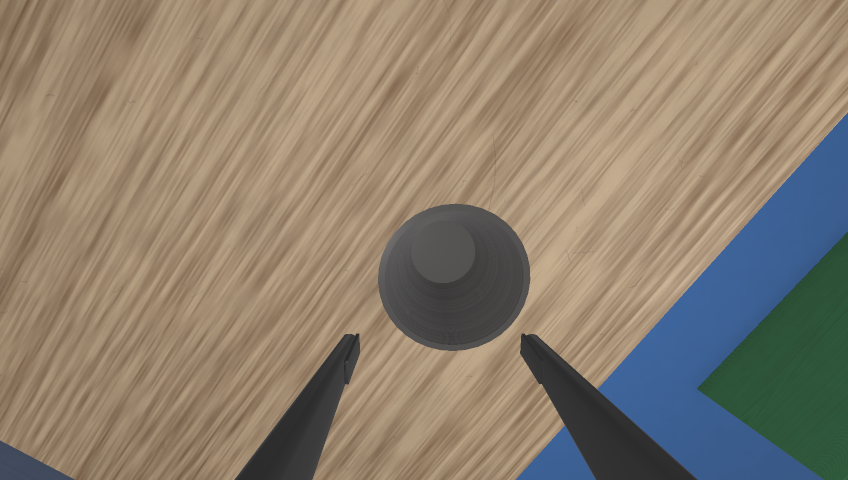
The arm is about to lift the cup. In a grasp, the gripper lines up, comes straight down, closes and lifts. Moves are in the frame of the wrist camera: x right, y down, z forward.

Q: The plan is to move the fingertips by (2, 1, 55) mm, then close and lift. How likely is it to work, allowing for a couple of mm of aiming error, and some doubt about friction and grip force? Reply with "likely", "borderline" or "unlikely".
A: borderline

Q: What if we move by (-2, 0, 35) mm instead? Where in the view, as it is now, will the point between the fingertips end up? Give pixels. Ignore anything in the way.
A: (433, 321)

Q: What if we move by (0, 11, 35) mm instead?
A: (437, 341)

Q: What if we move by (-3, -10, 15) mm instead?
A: (432, 312)

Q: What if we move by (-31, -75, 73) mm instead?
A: (390, 200)

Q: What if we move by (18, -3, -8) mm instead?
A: (483, 342)

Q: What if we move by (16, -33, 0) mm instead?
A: (476, 270)

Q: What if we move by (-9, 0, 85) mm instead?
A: (421, 302)

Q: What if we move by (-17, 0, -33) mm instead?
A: (397, 377)
